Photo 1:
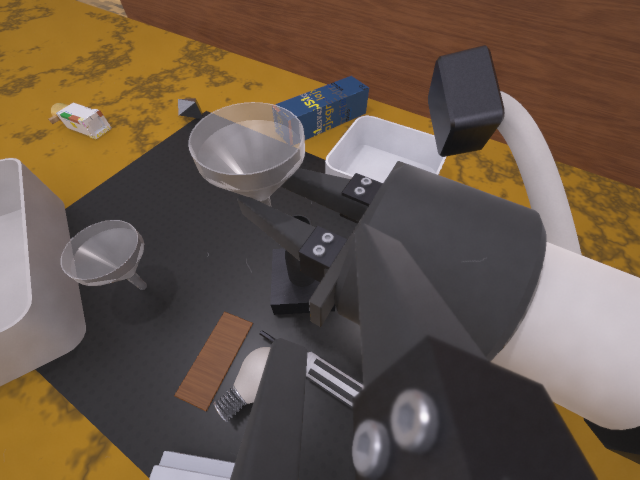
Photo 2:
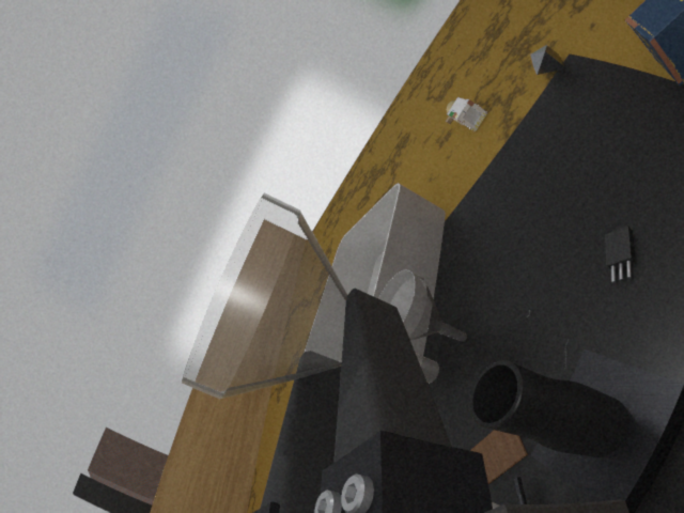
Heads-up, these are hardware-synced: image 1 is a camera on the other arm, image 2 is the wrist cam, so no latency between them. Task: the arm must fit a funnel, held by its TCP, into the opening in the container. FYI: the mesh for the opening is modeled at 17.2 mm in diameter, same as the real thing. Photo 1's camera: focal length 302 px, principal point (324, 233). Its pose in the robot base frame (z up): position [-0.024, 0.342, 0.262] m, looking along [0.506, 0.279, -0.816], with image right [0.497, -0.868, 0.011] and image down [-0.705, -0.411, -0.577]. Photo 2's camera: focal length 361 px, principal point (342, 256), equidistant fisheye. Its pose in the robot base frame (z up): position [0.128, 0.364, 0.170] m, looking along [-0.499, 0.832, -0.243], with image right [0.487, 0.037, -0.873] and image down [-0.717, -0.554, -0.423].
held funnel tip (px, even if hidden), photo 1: (268, 221)
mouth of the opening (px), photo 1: (297, 225)
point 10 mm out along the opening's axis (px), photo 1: (296, 216)
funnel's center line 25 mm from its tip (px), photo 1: (261, 195)
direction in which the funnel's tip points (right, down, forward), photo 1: [-0.01, 0.57, 0.82]
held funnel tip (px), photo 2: (431, 372)
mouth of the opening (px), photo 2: (494, 393)
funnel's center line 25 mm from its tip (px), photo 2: (363, 346)
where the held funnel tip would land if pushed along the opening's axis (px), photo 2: (456, 380)
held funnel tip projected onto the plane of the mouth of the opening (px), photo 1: (270, 230)

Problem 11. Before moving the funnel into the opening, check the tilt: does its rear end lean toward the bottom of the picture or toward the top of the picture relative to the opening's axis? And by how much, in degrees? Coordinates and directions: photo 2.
0.4° down

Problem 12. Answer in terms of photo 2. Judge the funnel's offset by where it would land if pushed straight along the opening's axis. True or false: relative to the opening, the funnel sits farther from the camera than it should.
True

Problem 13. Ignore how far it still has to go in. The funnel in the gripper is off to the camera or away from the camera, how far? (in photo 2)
Away from the camera, 19 mm.

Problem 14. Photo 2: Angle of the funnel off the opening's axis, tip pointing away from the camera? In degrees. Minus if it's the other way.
-0.4

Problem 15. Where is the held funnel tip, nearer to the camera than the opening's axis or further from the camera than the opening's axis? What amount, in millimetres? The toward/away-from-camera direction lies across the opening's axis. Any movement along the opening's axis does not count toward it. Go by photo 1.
1 mm nearer

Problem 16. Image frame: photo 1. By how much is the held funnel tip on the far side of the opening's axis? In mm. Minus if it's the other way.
-1
